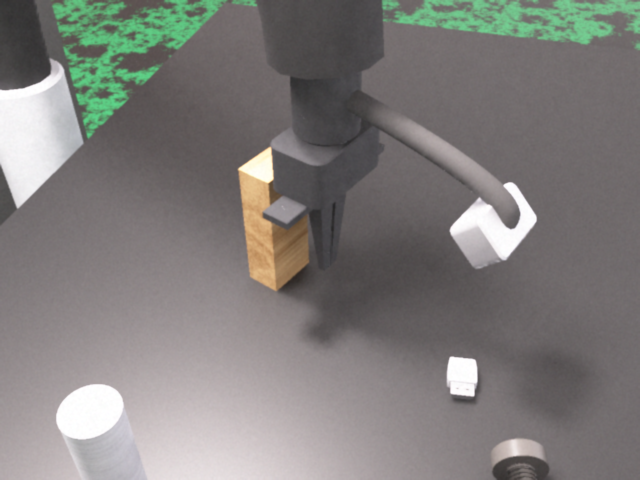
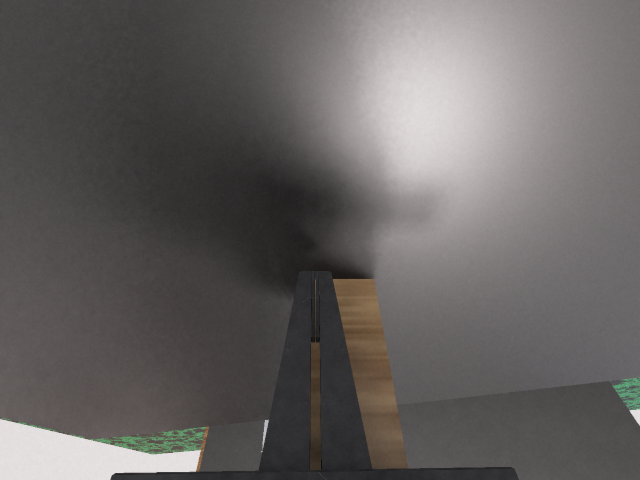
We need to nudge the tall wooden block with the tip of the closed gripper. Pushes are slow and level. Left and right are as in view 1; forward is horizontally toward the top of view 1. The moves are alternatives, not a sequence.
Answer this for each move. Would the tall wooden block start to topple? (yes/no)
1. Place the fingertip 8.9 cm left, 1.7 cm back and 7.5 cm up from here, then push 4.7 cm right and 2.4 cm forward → yes
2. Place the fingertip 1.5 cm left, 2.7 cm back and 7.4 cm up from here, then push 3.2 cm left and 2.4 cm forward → yes
